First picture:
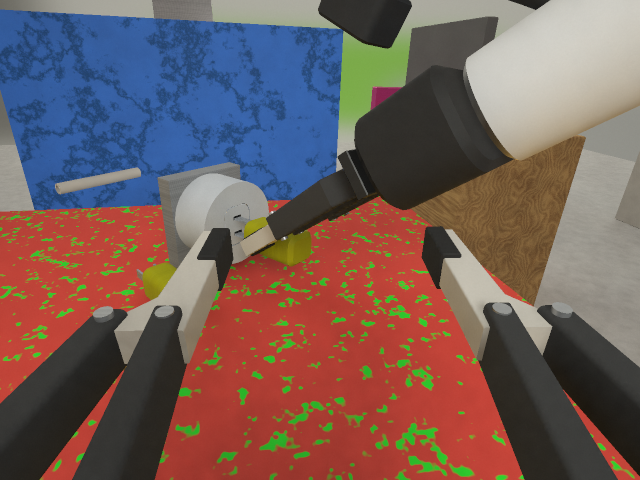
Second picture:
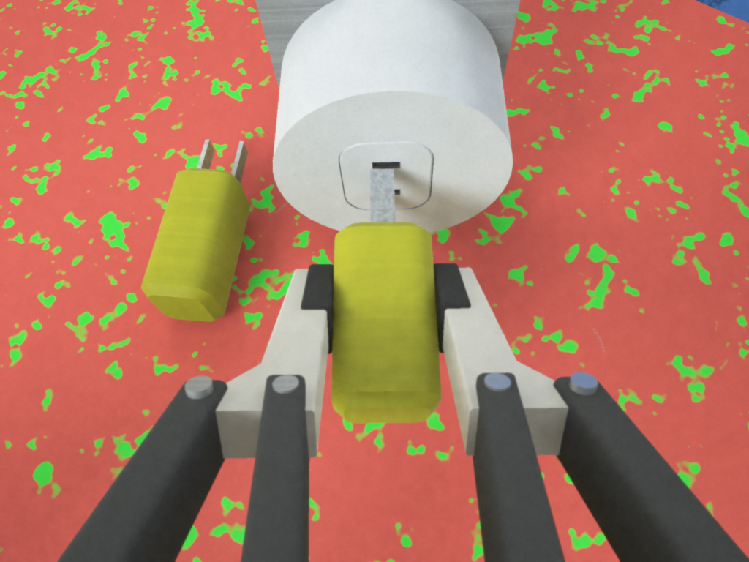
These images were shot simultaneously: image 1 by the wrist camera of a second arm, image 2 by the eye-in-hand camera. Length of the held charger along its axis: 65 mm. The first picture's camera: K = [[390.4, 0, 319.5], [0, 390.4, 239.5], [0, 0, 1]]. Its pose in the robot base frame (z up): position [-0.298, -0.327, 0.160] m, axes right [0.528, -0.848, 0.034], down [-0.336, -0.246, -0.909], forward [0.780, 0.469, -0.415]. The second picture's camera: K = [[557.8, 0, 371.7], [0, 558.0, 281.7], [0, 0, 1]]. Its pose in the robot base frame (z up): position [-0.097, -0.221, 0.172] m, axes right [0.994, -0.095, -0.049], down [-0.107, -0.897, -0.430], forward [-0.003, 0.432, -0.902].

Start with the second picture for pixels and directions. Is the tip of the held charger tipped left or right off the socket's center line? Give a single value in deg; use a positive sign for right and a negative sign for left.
-1

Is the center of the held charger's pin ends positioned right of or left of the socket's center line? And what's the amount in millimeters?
Left, 2 mm

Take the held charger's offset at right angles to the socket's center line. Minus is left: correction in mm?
2 mm

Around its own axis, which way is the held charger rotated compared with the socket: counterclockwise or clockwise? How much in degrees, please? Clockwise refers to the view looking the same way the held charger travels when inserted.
Clockwise, 3°

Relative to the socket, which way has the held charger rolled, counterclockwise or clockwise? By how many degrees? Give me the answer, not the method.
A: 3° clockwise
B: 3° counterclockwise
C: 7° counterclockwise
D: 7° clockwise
A
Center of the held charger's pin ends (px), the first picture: [237, 225]
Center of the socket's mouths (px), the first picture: [237, 224]
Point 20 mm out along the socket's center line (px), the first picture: [255, 231]
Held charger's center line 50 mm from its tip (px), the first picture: [286, 243]
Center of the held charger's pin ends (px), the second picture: [381, 183]
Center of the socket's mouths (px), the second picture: [386, 179]
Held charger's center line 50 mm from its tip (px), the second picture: [385, 354]
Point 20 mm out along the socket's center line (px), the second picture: [387, 241]
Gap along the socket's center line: 1 mm
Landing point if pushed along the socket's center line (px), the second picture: [381, 179]
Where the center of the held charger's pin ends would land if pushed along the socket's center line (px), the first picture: [236, 225]
